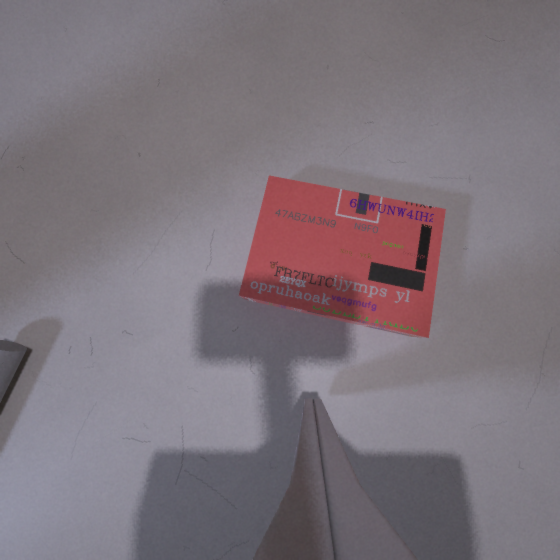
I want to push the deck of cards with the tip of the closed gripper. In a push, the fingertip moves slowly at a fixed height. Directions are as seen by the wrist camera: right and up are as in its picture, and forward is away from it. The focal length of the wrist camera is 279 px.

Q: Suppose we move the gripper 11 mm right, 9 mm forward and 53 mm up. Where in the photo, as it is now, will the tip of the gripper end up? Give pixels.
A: (334, 282)

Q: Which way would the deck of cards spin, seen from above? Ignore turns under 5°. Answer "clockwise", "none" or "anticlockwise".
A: none

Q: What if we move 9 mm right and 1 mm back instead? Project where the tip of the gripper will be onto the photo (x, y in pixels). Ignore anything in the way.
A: (333, 406)
